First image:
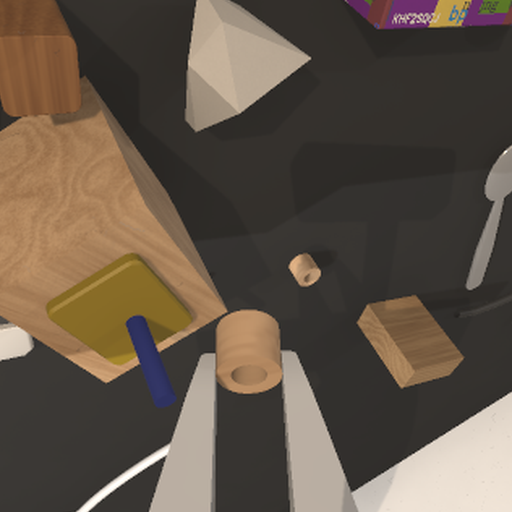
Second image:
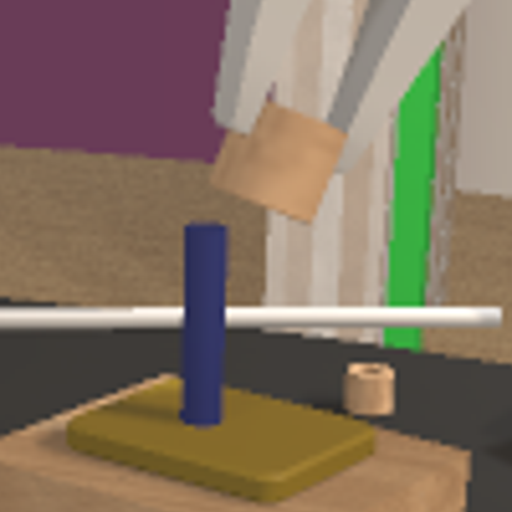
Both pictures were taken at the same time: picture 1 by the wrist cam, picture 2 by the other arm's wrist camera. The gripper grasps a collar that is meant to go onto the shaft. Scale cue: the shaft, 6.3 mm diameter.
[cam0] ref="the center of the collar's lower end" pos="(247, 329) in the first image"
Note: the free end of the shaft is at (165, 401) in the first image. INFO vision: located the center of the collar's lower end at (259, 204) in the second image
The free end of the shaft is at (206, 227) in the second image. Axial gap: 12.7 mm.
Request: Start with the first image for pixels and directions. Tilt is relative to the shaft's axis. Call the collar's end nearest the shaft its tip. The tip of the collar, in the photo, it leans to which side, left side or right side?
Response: right
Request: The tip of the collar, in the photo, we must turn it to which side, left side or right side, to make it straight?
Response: left
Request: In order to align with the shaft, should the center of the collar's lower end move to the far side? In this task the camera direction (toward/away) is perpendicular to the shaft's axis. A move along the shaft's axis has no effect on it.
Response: yes
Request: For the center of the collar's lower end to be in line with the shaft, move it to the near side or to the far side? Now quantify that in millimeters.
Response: far side, 36.7 mm
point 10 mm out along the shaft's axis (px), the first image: (177, 431)
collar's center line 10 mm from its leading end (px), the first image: (248, 367)
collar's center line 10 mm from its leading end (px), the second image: (289, 128)
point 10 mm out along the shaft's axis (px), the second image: (208, 161)
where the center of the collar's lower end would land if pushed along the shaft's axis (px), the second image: (255, 305)
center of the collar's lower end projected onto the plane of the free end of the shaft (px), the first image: (226, 288)
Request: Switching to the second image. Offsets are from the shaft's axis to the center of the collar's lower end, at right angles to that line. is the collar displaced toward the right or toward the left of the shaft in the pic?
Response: toward the right
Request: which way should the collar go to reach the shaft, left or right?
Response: left
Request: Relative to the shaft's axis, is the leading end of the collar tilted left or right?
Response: left
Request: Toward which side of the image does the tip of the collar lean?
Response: Left
